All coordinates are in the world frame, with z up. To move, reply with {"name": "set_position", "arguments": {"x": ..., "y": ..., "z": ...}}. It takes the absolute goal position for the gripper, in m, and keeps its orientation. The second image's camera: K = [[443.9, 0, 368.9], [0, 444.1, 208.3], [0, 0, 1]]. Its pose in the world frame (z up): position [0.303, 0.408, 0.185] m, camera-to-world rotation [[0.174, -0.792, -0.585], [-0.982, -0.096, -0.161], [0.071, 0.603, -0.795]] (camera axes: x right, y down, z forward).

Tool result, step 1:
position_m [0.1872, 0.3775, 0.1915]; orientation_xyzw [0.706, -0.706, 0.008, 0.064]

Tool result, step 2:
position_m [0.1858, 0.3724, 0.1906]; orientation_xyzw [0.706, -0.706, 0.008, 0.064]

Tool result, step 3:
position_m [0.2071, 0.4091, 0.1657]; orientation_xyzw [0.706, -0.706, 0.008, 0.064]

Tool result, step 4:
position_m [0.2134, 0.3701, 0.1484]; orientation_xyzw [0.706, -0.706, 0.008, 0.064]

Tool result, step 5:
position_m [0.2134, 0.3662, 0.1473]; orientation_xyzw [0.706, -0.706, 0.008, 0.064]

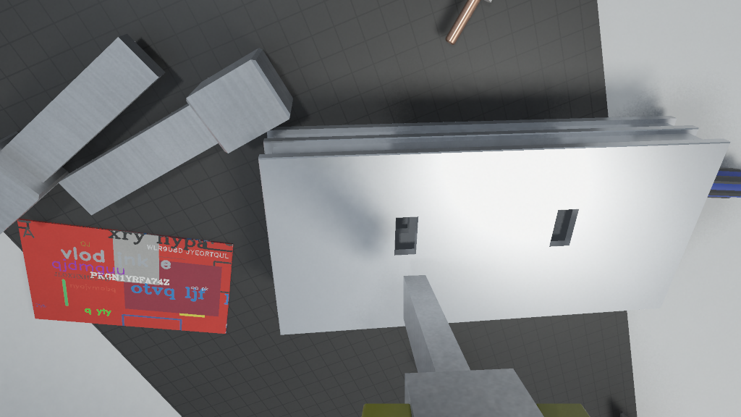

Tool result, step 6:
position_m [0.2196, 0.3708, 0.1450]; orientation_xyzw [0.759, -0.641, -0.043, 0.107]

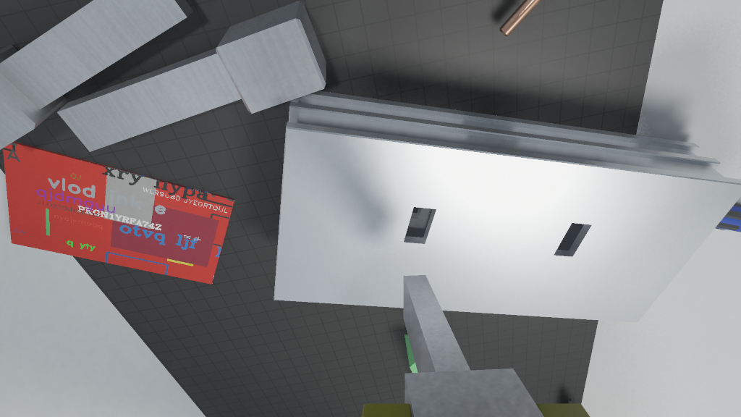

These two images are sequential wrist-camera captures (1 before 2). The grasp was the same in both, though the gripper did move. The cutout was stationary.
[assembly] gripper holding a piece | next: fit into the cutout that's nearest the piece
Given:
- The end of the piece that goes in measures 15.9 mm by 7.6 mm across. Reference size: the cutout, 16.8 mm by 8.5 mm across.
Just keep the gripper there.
{"name": "set_position", "arguments": {"x": 0.2196, "y": 0.3708, "z": 0.1450}}
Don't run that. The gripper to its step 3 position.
{"name": "set_position", "arguments": {"x": 0.2071, "y": 0.4091, "z": 0.1657}}
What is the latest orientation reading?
[0.759, -0.641, -0.043, 0.107]
